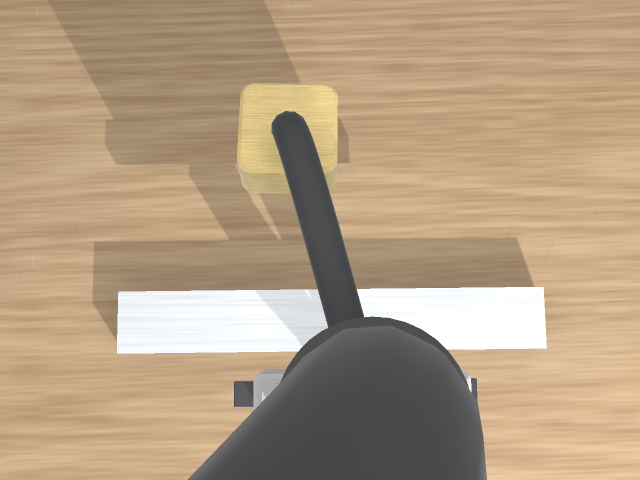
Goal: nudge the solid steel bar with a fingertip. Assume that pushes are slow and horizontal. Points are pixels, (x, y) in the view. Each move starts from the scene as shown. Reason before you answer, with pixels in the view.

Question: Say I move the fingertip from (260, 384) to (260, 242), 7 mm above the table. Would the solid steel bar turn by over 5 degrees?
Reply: Center of mass: (331, 320)
Looking along the push, its line passes 42 mm left of the center of mass.
Pushing on the left turns it clockwise.
Answer: Yes.

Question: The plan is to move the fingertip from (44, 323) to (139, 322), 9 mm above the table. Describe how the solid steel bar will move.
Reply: Center of mass: (331, 320)
The line of the push goes through the center of mass.
That leaves almost no lever to turn it.
Answer: It slides along with almost no turn.
